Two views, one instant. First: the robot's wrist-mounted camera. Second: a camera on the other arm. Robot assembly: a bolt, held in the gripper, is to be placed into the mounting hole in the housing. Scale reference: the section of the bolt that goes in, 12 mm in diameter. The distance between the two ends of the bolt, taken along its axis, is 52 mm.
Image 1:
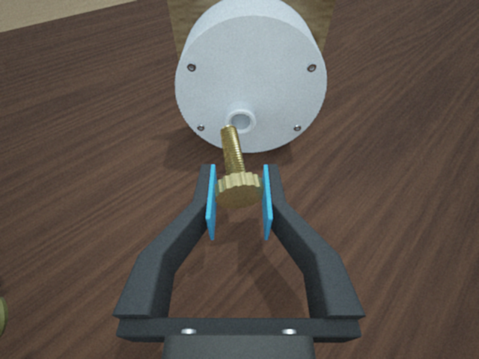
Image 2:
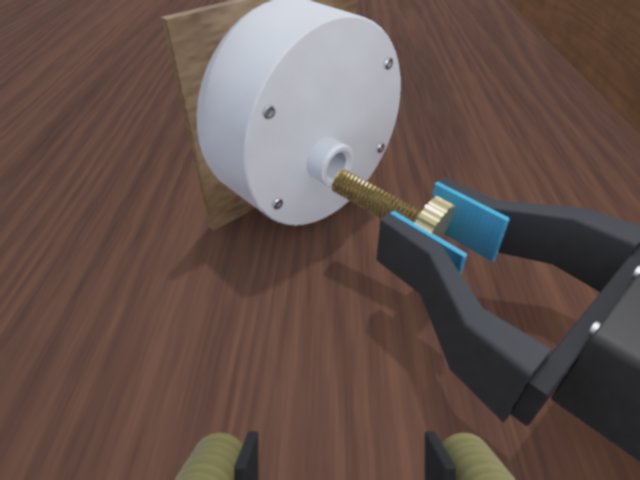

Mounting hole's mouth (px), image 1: [240, 123]
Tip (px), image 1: [228, 130]
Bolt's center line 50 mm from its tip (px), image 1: [239, 194]
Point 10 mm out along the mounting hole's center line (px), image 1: [240, 133]
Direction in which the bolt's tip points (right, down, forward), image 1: [-0.15, -0.84, 0.53]
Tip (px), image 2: [338, 180]
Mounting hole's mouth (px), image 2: [338, 167]
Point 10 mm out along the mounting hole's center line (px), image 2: [353, 175]
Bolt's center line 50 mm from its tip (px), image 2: [433, 233]
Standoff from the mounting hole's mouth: 8.1 mm
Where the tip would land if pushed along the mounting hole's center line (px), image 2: [326, 172]
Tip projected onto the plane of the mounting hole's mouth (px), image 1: [228, 123]
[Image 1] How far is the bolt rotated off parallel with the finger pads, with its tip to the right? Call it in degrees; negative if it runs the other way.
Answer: -8.9
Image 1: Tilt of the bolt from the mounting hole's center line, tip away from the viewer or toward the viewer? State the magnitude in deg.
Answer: Toward, 6.9°
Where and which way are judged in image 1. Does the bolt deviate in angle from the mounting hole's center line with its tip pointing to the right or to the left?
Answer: Left
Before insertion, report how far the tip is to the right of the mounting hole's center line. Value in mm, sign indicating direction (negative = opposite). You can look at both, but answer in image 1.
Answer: -8.3
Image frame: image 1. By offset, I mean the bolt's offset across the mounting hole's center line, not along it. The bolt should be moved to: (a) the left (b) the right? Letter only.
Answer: b
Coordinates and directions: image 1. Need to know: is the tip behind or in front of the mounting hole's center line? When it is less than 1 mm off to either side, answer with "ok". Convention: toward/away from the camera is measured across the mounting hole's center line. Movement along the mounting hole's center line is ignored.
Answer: ok
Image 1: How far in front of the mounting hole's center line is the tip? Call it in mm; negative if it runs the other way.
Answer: 0.2
